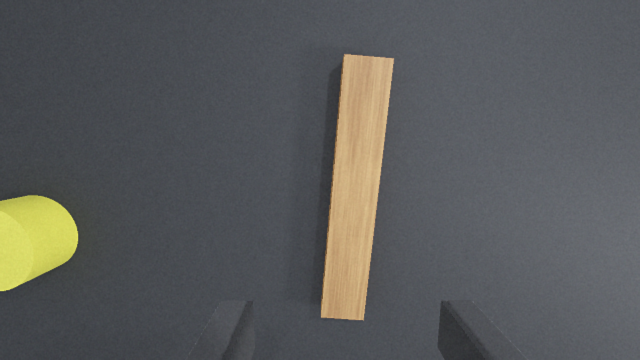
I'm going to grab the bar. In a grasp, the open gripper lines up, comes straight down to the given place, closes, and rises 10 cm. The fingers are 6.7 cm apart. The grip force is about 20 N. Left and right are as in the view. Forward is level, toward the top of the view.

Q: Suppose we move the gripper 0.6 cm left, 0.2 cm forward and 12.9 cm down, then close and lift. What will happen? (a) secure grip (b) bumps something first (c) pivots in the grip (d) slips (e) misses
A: b
